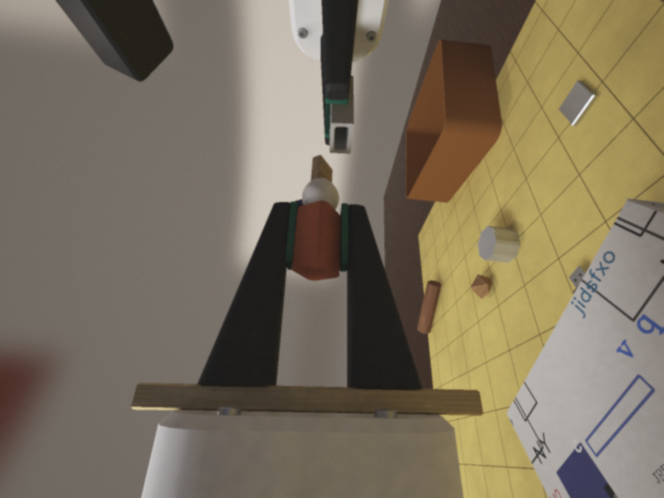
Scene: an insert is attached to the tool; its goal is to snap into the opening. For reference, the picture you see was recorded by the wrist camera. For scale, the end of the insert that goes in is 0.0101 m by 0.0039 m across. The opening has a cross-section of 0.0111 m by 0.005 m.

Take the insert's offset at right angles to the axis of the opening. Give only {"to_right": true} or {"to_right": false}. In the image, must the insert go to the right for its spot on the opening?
{"to_right": true}

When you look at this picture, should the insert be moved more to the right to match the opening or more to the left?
right

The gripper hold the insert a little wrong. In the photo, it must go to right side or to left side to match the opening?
Right side

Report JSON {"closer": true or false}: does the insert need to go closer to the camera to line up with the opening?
{"closer": true}

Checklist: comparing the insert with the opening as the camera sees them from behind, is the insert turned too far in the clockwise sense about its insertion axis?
No

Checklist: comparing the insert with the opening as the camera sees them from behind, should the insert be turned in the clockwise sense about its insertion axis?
Yes

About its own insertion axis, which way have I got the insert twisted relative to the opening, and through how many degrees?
Counterclockwise, through 30 degrees.

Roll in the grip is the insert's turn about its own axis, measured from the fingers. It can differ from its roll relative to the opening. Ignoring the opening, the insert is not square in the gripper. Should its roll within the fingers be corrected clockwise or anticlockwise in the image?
Clockwise
